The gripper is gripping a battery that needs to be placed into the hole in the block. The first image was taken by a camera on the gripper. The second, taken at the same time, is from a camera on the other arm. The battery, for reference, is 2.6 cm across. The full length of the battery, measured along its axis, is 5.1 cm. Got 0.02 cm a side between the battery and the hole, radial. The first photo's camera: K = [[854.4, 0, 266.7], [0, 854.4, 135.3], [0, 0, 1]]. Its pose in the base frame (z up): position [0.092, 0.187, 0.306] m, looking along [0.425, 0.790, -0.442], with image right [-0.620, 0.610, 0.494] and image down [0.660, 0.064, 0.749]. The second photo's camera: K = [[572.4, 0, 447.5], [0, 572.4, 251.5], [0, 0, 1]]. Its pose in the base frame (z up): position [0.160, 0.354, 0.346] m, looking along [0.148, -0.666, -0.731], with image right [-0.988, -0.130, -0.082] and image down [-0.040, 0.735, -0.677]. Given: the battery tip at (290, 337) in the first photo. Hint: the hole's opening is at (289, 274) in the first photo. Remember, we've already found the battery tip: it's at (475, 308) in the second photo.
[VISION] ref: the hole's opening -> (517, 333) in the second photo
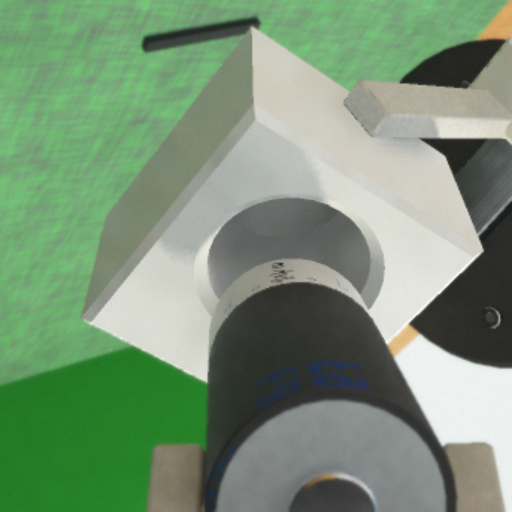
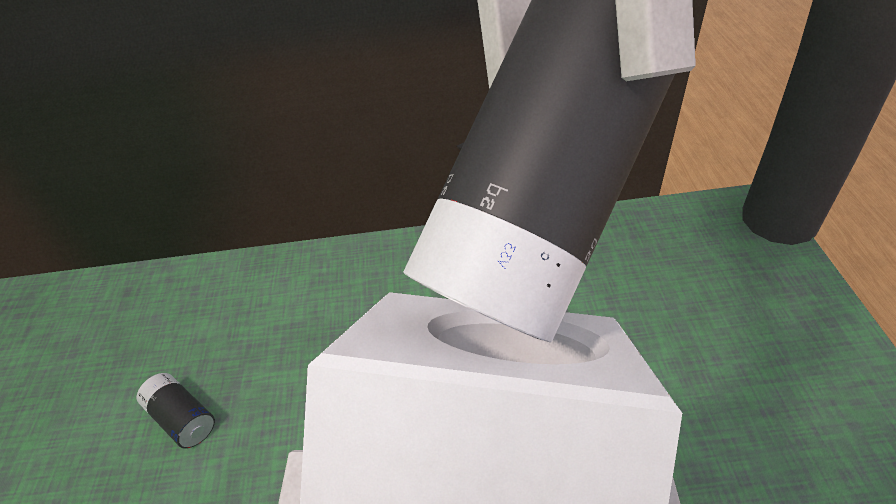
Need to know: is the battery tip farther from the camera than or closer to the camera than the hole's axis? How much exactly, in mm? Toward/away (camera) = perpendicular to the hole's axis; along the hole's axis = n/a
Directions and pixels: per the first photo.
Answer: 8.8 mm farther

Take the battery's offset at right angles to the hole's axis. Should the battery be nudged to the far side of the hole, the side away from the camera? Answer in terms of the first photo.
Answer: No

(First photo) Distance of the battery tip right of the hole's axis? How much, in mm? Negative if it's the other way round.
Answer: -0.6

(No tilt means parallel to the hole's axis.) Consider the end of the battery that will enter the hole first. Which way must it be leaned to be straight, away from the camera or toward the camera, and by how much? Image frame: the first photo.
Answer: Toward the camera, 22°

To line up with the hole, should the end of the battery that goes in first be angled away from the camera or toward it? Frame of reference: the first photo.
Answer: toward
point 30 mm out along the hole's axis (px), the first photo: (300, 420)
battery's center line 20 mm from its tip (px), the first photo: (302, 389)
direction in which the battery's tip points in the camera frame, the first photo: [-0.06, -0.12, 0.99]
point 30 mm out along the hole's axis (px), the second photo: (536, 154)
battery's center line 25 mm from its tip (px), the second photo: (541, 167)
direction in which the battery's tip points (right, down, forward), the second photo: [-0.42, 0.90, -0.03]
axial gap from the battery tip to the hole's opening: 4.8 mm
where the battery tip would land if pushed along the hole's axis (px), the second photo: (473, 337)
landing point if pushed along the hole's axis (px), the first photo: (288, 317)

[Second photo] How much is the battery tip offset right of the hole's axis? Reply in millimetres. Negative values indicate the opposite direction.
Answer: -7.1

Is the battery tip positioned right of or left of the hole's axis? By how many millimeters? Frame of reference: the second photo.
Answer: 7.1 mm left

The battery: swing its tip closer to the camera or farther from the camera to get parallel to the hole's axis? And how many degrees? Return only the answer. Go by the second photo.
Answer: 12° farther
